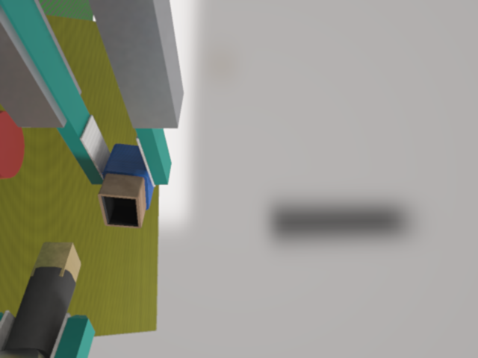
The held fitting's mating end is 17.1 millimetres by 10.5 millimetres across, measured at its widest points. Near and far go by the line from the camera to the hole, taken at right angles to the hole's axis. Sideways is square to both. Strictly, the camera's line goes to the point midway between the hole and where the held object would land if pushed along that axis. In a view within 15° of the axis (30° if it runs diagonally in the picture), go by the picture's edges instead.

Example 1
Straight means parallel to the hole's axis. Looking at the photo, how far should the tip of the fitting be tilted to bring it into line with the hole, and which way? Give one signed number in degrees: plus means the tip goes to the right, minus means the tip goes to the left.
4°
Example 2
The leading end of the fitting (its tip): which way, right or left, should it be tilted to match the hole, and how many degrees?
Right, 4°
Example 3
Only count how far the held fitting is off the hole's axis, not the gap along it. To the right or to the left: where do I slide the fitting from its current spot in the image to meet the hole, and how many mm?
To the right, 16.0 mm
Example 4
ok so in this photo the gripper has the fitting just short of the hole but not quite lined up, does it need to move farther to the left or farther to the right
farther to the right
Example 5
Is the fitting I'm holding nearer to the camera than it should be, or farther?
It's farther than it should be.
